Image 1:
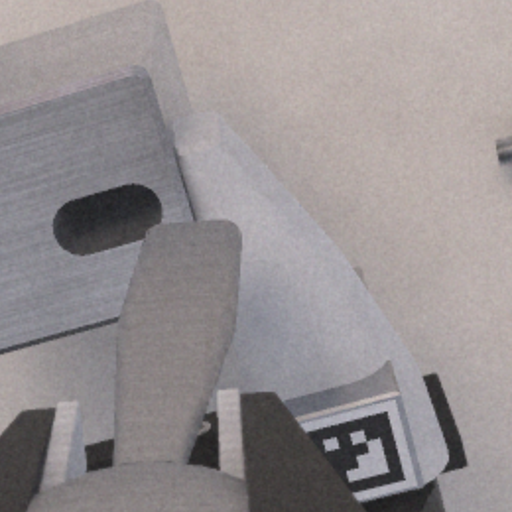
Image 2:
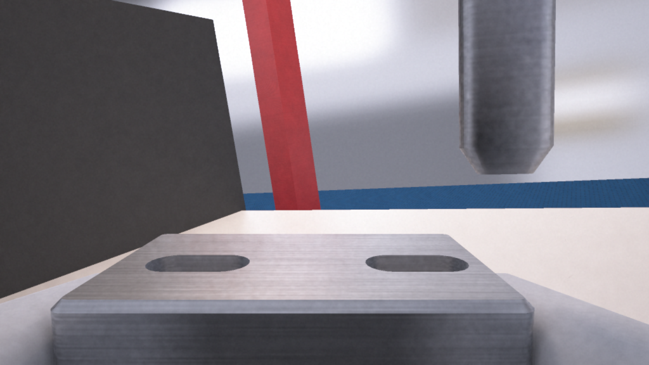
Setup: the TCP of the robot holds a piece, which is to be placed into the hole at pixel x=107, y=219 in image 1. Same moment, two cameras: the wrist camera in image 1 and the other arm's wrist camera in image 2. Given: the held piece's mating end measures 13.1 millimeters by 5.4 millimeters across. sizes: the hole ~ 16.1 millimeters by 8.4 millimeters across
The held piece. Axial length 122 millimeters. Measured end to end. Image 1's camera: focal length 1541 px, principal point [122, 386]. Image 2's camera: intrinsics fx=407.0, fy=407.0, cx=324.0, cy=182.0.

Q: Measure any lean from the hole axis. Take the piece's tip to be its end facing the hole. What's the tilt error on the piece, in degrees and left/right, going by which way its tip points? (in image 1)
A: 2° right

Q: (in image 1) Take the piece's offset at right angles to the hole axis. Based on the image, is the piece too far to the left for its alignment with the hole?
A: No

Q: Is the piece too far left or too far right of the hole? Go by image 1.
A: right

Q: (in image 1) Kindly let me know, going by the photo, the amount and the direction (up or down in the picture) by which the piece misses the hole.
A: Up, 2 mm

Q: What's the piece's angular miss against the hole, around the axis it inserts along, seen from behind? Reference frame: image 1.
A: 11 degrees clockwise
